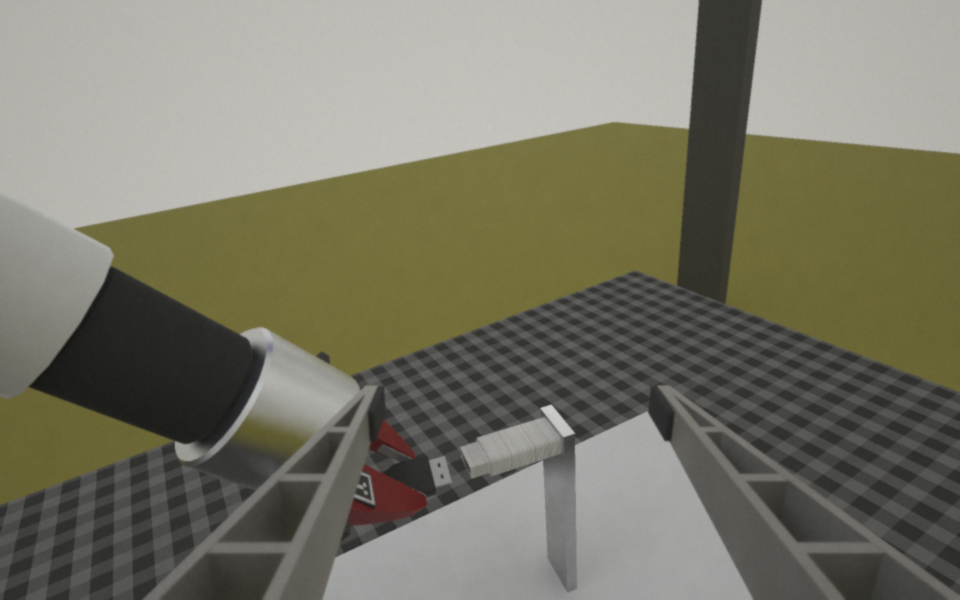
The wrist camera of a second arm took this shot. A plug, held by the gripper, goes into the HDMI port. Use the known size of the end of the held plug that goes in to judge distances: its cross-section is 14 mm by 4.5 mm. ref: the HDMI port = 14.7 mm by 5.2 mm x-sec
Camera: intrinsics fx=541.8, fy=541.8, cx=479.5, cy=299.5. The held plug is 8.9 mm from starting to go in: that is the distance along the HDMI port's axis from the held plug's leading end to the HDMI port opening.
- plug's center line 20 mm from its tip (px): (411,480)

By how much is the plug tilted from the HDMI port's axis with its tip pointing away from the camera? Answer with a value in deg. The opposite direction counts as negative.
-3.1

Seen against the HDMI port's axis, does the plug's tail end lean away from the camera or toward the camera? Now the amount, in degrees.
away, 3.1°
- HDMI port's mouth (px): (465,462)
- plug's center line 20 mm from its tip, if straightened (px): (411,481)
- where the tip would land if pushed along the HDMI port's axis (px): (464,464)

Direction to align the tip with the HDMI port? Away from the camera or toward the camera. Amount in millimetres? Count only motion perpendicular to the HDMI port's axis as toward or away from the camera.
Hard to tell from this view: probably between 13 mm toward and 0 mm. I'd look again from closer, or from another side.
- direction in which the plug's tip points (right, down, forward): [0.96, -0.20, 0.21]

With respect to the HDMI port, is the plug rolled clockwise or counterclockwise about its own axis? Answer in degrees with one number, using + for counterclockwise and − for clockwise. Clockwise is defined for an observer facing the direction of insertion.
-30.0
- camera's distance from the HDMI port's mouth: 29.5 cm

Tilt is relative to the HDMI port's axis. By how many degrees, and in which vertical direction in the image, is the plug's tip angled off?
2.1° down

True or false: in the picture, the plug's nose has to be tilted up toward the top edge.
True
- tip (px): (448,469)
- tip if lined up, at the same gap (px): (449,467)
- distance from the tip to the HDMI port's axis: 6 mm
